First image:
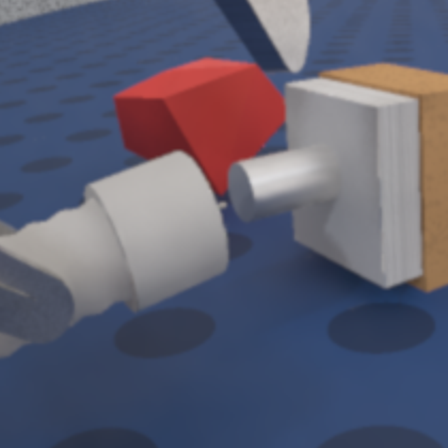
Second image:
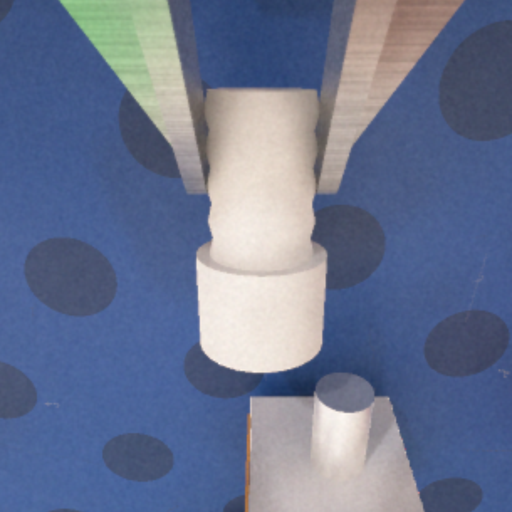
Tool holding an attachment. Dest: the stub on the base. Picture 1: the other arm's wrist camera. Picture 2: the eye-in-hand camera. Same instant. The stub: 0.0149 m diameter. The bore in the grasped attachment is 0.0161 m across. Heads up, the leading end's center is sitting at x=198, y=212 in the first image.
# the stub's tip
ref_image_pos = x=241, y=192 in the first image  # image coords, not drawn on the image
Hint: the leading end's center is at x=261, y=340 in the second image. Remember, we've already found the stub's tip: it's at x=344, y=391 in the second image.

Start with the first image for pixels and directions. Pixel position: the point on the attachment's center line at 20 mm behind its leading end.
x=113, y=248
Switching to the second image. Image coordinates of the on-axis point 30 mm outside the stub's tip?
x=356, y=290
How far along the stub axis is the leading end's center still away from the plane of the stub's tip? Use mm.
20.1 mm
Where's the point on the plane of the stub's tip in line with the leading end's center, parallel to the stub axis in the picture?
x=261, y=406
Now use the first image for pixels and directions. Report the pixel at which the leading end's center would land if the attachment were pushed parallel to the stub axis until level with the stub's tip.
x=280, y=191
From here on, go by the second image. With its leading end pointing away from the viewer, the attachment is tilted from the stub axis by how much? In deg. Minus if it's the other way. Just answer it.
-7
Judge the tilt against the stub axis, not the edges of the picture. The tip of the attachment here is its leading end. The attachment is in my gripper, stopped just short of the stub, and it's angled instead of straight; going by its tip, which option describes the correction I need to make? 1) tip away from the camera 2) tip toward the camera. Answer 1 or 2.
1
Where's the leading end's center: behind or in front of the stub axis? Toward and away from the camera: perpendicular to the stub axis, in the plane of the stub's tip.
in front
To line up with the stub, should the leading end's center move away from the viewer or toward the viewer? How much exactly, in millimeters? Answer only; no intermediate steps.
7.6 mm away
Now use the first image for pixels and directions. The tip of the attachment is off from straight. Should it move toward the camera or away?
away
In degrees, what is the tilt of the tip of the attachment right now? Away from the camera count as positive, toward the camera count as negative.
-3°
